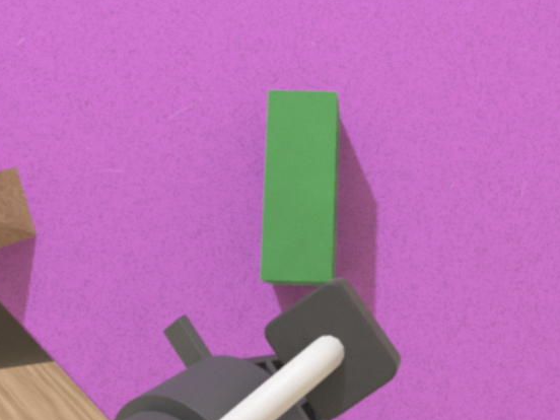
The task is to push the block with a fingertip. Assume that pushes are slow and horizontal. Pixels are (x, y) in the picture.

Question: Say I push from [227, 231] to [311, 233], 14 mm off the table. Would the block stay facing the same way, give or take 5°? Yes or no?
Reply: No
